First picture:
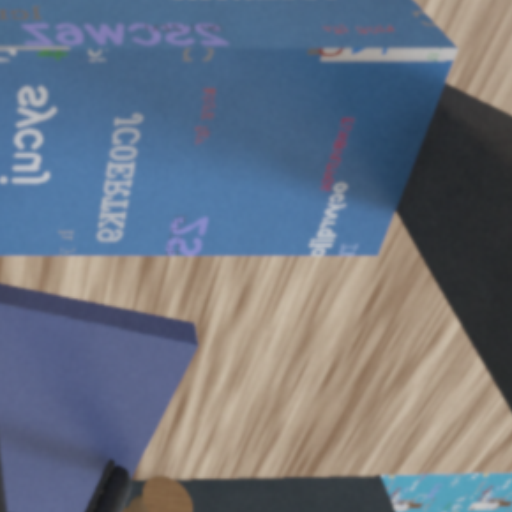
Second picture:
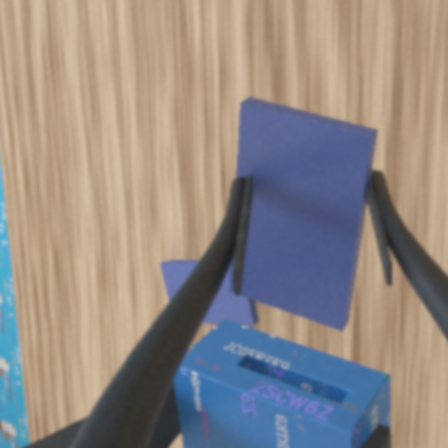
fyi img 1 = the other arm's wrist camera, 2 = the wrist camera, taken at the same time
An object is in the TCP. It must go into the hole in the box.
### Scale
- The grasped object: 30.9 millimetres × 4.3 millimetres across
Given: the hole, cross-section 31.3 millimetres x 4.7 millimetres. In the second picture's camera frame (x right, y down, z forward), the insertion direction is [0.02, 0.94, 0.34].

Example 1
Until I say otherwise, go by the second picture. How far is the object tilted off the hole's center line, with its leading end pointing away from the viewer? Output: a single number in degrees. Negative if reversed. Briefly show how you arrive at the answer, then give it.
If it were straight, the object would be seen about 55° from end-on
It's seen about 51° from end-on
Its rear end leans 55 - 51 = 4° toward the viewer, so its leading end points away from the viewer
So: 4
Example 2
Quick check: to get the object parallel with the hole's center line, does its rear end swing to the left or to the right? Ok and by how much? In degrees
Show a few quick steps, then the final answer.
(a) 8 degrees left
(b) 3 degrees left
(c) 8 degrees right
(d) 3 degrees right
Leading end at (287, 306)
50 mm back along its center line: (307, 122)
If it were straight, that would be at (276, 116)
The difference has a component of 30.3 px to the right
At about 4.55 px/mm, that's 30.3 / 4.55 = 6.7 mm
Its rear end leans asin(6.7 / 50) = 8° that way, so its leading end points to the left
So: a
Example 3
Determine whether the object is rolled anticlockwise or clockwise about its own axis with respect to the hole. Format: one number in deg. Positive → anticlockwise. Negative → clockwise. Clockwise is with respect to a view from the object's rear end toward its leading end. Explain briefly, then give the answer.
Across its leading end, its midline runs from (232, 287) to (345, 327)
Matched to the hole, that would run from (237, 283) to (342, 331)
So it's rolled about 7° anticlockwise
So: 7
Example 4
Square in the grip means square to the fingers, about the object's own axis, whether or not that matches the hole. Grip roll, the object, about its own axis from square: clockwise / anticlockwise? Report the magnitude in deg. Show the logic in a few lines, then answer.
Across its leading end, its midline runs from (232, 287) to (345, 327)
Square in the fingers, that would run from (224, 303) to (349, 309)
So it's rolled about 25° clockwise
So: clockwise, 25 degrees
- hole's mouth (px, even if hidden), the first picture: (112, 205)
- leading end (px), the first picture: (94, 312)
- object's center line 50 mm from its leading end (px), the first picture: (20, 498)
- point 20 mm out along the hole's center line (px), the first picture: (96, 306)
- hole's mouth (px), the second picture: (291, 377)
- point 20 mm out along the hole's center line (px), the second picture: (287, 312)
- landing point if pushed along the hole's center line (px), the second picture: (292, 376)
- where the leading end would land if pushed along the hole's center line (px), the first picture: (112, 204)
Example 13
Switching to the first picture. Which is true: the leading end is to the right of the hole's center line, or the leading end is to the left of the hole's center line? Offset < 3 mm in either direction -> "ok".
ok
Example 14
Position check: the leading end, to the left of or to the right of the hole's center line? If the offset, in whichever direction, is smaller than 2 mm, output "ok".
ok
